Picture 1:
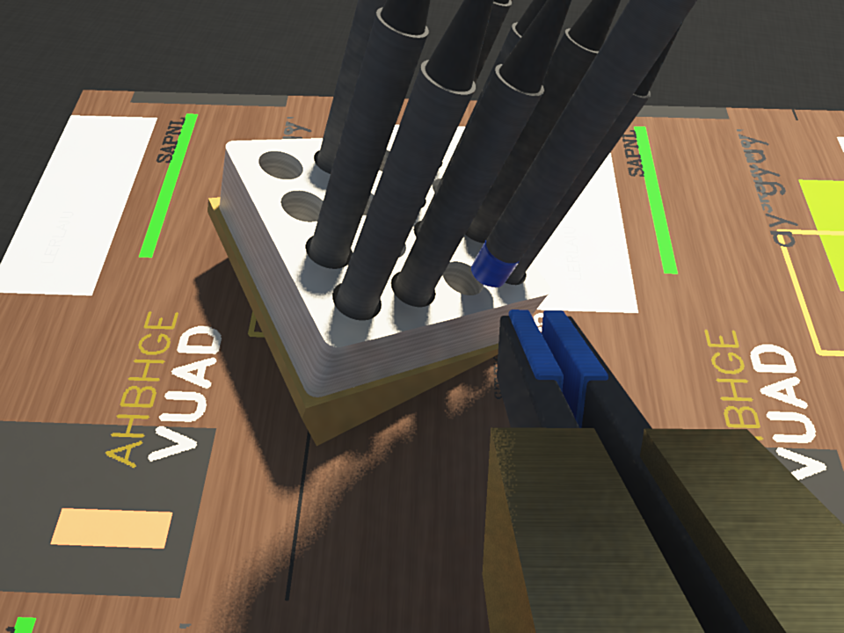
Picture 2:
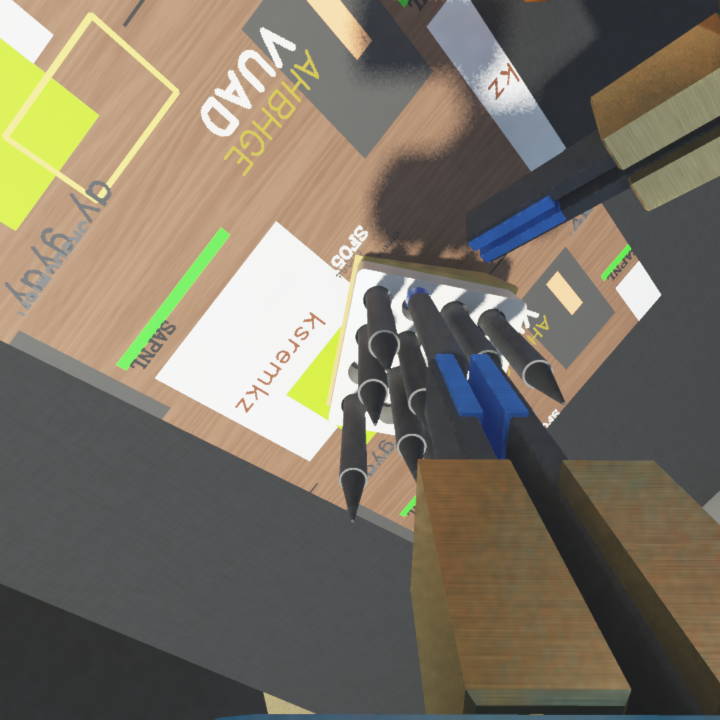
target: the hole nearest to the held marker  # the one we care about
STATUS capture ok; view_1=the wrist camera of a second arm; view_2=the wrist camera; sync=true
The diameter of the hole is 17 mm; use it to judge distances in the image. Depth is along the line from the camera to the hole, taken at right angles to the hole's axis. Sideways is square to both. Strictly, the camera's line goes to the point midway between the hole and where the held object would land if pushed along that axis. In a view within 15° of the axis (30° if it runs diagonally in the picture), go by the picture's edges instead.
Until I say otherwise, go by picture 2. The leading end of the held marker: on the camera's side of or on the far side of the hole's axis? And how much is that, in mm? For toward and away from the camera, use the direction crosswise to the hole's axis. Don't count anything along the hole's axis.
6.9 mm to the camera's side

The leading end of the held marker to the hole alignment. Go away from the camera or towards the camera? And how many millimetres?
6.9 mm away
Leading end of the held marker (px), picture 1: [487, 275]
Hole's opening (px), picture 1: [463, 277]
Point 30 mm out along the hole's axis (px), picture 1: [497, 219]
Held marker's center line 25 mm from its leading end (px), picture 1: [519, 225]
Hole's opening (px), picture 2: [416, 307]
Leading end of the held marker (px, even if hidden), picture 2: [417, 298]
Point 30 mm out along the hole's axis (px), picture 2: [422, 321]
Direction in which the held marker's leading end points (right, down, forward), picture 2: [0.00, -0.34, 0.94]
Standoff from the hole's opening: 9.3 mm
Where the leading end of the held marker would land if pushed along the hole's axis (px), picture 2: [415, 295]
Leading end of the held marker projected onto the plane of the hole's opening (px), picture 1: [476, 291]

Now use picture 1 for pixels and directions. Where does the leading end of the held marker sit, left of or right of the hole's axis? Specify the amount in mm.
7.0 mm right

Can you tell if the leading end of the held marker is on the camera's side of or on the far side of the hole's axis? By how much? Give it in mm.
2.6 mm to the camera's side

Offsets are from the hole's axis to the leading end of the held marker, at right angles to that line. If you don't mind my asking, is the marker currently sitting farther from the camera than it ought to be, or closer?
closer
